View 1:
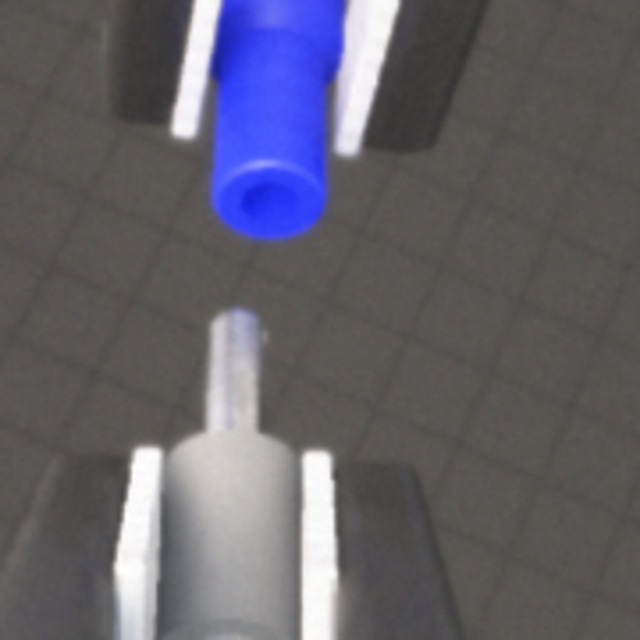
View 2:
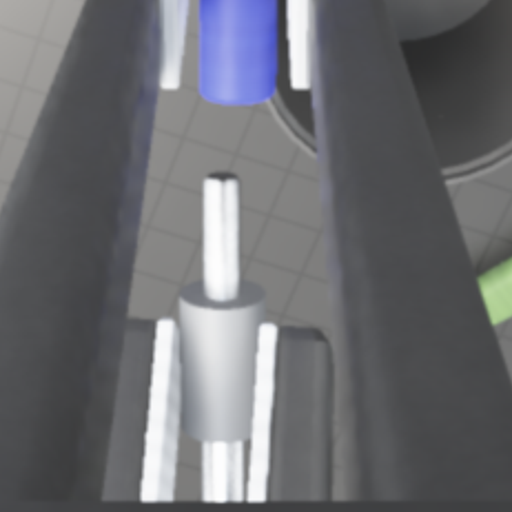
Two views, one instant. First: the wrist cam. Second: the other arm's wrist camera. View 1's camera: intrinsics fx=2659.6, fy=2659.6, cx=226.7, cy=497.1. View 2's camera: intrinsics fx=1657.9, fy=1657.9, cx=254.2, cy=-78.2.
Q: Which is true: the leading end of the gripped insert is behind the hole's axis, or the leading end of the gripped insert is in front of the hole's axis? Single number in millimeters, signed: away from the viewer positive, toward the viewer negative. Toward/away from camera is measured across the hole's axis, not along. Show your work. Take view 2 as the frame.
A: View 2: leading end at (222, 176), hole at (237, 94)
View 1: leading end at (238, 325), hole at (269, 202)
Let g be the gap along the axis, d the offset away from view 2's camera, and s the offset to the right in view 2
s ≈ -1.8 mm
In view 2 it looks 9.4 mm out along the axis: 0.97 g - 0.26 d = 9.4
In view 1 it looks 9.2 mm out along the axis: 0.72 g + 0.69 d + 0.1 s = 9.2
Solving: g = 10.4 mm, d = 2.7 mm
Answer: 2.7
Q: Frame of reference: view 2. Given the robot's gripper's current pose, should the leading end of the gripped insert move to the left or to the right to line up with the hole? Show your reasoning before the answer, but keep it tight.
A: Leading end at (222, 176), hole at (237, 94)
Gap along the axis ≈ 10.5 mm
Pushed straight in, it lands at (222, 88)
Its miss has a component of 15.8 px to the left
Scale that way ≈ 8.81 px/mm
Offset = 15.8 / 8.81 = 1.8 mm
Answer: right
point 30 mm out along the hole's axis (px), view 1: (262, 513)
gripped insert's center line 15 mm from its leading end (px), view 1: (232, 483)
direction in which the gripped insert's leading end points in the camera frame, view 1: [0.03, -0.79, 0.61]
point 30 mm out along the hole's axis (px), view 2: (238, 346)
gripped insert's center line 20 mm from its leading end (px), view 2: (222, 340)
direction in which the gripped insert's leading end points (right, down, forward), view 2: [0.00, -0.99, -0.16]
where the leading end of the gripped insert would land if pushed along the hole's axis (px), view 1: (241, 224)
